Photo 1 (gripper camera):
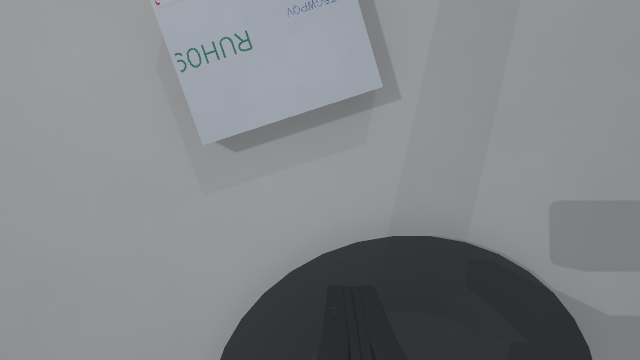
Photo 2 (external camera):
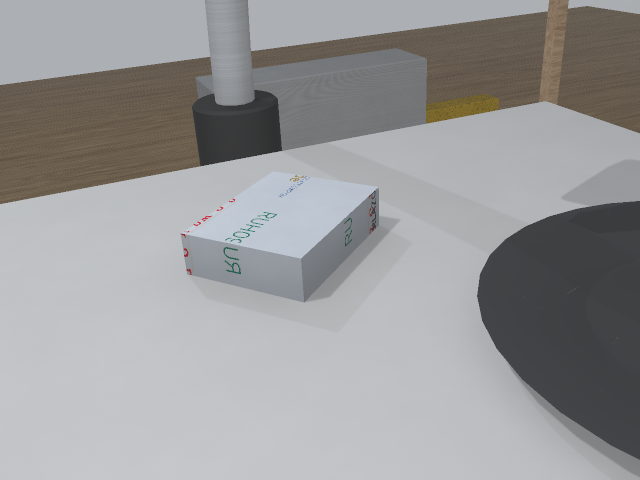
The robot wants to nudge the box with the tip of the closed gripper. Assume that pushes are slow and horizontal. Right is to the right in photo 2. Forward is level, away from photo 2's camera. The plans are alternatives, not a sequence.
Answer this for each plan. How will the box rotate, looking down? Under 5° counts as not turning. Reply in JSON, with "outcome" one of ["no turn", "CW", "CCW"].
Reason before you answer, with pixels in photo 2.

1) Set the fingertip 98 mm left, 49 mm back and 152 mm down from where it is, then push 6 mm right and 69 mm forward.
Center of mass: (286, 228)
Path: (265, 307) to (283, 246)
The line of the push goes through the center of mass.
That leaves almost no lever to turn it.
Answer: {"outcome": "no turn"}

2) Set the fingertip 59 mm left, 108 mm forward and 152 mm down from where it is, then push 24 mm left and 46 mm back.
Center of mass: (286, 228)
Path: (333, 188) to (299, 216)
Looking along the push, its line passes 3 mm right of the center of mass.
That leaves almost no lever to turn it.
Answer: {"outcome": "no turn"}

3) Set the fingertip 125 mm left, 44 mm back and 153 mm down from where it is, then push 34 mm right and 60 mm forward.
Center of mass: (286, 228)
Path: (217, 305) to (285, 250)
Looking along the push, its line passes 12 mm right of the center of mass.
Pushing on the right turns it counterclockwise.
Answer: {"outcome": "CCW"}

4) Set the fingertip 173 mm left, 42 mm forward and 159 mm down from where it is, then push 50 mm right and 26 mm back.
Center of mass: (286, 228)
Path: (162, 245) to (234, 261)
Looking along the push, its line passes 37 mm right of the center of mass.
Pushing on the right turns it counterclockwise.
Answer: {"outcome": "CCW"}

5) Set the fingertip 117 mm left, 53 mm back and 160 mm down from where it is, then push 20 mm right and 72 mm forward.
Center of mass: (286, 228)
Path: (230, 324) to (276, 257)
The line of the push goes through the center of mass.
That leaves almost no lever to turn it.
Answer: {"outcome": "no turn"}

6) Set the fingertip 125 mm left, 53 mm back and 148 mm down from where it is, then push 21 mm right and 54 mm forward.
Center of mass: (286, 228)
Path: (211, 307) to (259, 256)
Looking along the push, its line passes 1 mm right of the center of mass.
That leaves almost no lever to turn it.
Answer: {"outcome": "no turn"}

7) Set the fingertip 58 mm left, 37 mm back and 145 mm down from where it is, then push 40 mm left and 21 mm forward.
Center of mass: (286, 228)
Path: (339, 280) to (267, 264)
Looking along the push, its line passes 53 mm left of the center of mass.
Pushing on the left turns it clockwise.
Answer: {"outcome": "CW"}

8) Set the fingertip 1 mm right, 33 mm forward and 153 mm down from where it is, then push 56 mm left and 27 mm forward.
Center of mass: (286, 228)
Path: (429, 231) to (339, 217)
Looking along the push, its line passes 32 mm right of the center of mass.
Pushing on the right turns it counterclockwise.
Answer: {"outcome": "CCW"}
